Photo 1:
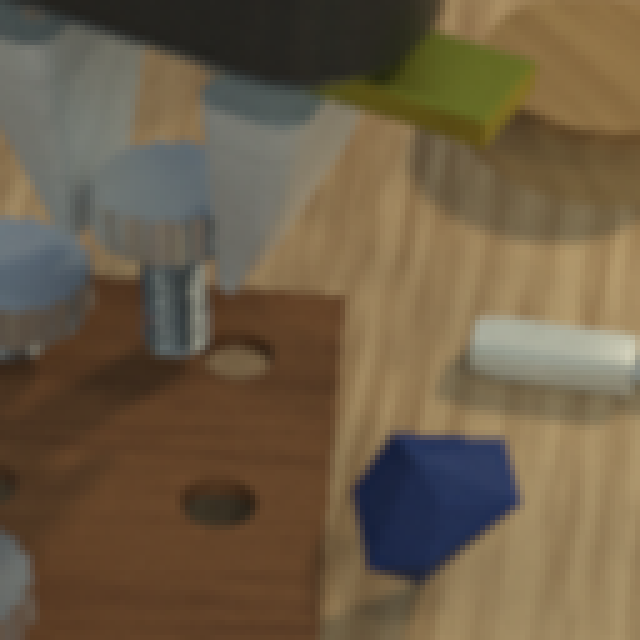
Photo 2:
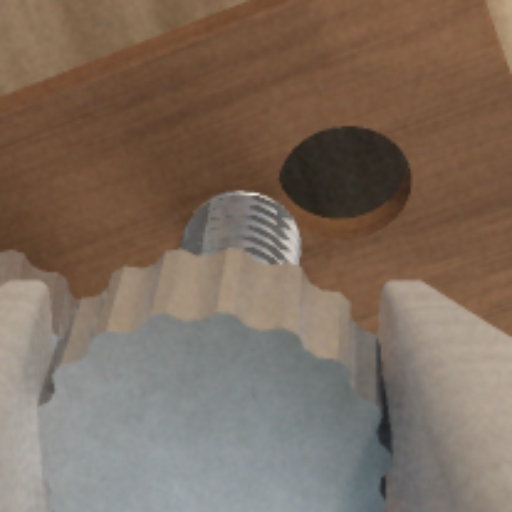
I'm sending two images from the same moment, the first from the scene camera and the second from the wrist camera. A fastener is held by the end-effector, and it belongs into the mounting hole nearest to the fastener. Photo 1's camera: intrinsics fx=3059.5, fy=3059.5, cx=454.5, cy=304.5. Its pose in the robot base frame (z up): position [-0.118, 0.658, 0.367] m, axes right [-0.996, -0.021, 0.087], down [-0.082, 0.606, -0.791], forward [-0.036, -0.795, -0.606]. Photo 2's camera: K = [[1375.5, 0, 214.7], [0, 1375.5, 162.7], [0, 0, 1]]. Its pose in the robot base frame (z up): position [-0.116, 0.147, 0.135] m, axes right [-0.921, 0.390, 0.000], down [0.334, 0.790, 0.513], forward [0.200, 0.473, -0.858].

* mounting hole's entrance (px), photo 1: (237, 354)
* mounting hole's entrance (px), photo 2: (344, 184)
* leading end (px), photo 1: (175, 340)
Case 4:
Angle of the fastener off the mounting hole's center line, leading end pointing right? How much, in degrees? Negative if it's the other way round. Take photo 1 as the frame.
4
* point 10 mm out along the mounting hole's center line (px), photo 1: (239, 311)
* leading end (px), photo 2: (243, 238)
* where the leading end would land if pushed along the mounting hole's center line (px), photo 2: (242, 225)
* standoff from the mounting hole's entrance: 2.4 mm
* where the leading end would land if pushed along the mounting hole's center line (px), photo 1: (175, 351)
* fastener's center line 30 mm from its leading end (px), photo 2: (214, 430)
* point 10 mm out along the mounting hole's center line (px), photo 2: (353, 240)
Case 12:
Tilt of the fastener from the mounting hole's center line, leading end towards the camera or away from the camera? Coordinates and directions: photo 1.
towards
